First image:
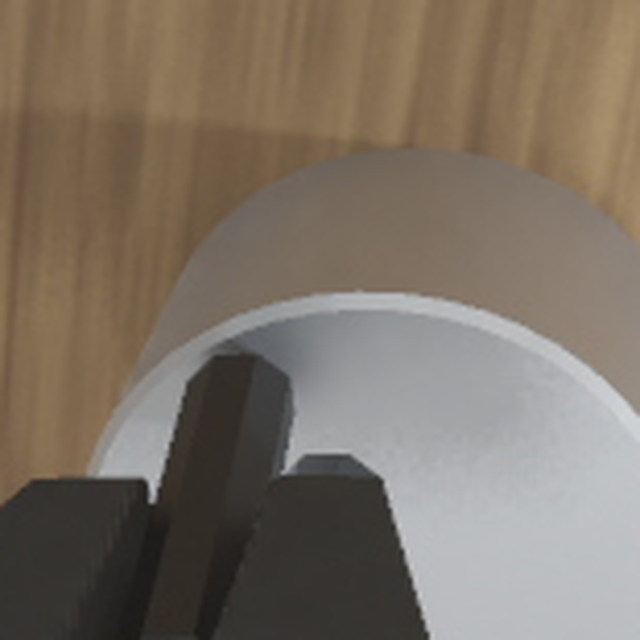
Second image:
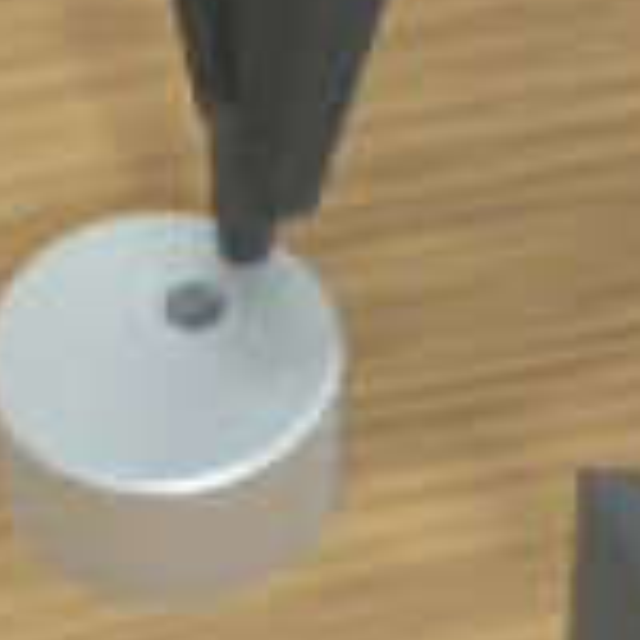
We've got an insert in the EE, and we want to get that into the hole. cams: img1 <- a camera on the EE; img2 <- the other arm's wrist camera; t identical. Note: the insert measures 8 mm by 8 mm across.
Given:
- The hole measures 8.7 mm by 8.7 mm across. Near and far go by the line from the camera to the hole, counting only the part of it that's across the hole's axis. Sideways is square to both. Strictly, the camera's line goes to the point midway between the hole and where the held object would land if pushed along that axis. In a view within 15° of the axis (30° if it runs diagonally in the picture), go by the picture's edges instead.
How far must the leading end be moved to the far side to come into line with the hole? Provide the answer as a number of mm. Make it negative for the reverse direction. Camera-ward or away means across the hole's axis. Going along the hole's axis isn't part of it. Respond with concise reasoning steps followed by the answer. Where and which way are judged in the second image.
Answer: The second image: leading end at [244, 244], hole at [193, 306]
The first image: leading end at [241, 397], hole at [331, 499]
Let g be the gap along the axis, d the offset away from the second image's camera, and s the offset to the right in the second image
s ≈ 7.7 mm
In the second image it looks 8.5 mm out along the axis: 0.65 g + 0.76 d - 0.01 s = 8.5
In the first image it looks -9.0 mm across the axis (right is positive): -1.0 d + 0.08 s = -9.0
Solving: g = 2.0 mm, d = 9.6 mm
Answer: -9.6
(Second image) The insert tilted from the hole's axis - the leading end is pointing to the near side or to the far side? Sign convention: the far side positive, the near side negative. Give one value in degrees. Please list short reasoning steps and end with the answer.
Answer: If it were straight, the insert would be seen about 42° from end-on
It's seen about 37° from end-on
Its tail end leans 42 - 37 = 5° to the near side, so its leading end points to the far side
Answer: 5
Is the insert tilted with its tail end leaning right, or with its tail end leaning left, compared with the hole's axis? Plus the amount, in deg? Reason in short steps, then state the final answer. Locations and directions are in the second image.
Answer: Leading end at [244, 244]
30 mm back along its center line: [237, 106]
If it were straight, that would be at [241, 92]
The difference has a component of 3.8 px left
At about 7.55 px/mm, that's 3.8 / 7.55 = 0.5 mm
Its tail end leans asin(0.5 / 30) = 1° that way, so its leading end points right
Answer: left, 1 deg
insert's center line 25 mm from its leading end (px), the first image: [195, 595]
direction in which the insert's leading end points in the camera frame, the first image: [-0.11, -0.48, 0.87]
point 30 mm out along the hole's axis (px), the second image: [185, 158]
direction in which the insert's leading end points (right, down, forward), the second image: [0.02, 0.50, 0.86]
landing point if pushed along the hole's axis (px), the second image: [245, 253]
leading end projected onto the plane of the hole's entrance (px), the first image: [246, 384]
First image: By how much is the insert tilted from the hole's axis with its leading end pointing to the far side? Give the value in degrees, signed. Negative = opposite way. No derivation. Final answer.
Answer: -1
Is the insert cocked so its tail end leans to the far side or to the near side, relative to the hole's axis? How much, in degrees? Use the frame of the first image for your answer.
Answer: far side, 1 deg
